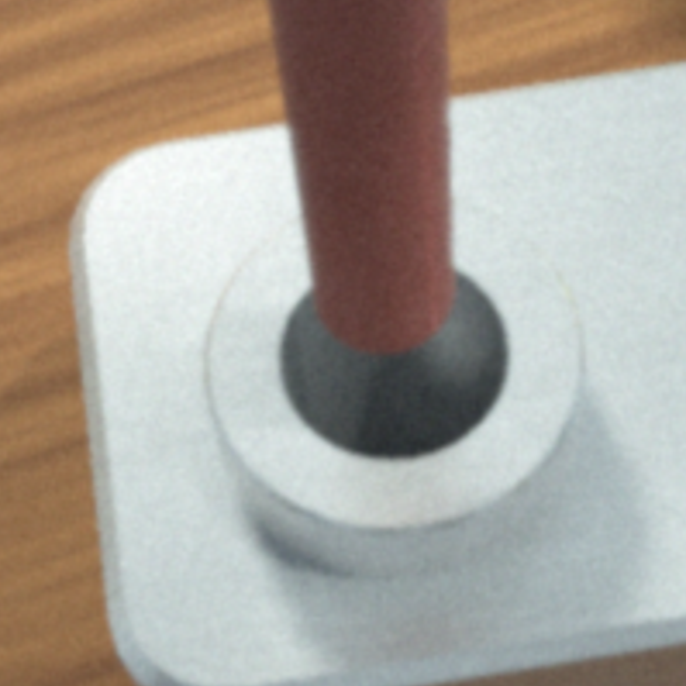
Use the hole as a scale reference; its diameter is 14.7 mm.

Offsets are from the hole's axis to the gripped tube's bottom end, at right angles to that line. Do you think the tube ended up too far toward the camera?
Yes
